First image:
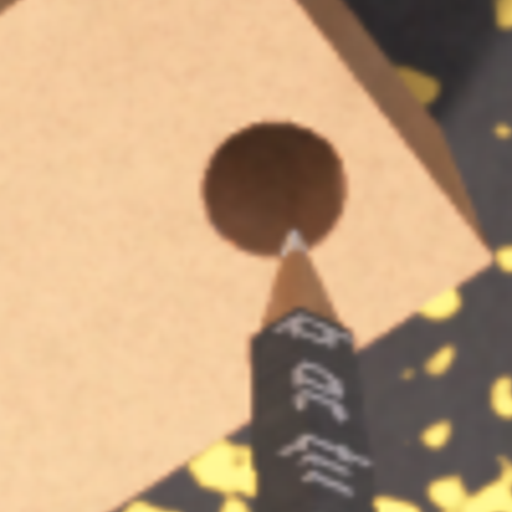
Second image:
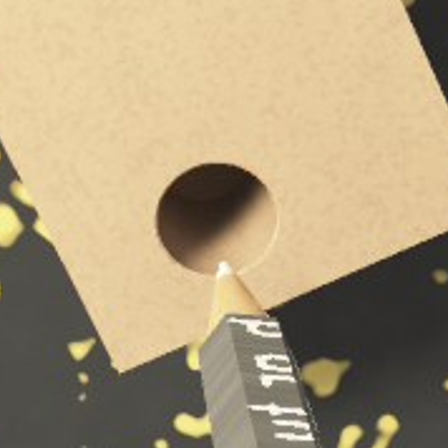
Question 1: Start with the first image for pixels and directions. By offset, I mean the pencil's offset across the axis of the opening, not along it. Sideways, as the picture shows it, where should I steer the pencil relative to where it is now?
Further left
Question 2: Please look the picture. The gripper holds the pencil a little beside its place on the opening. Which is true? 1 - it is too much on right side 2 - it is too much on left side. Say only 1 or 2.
1
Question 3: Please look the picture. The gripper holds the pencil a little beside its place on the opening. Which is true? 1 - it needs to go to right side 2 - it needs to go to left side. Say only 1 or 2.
2
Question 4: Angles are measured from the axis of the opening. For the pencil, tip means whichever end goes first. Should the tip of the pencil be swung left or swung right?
It should be swung left.
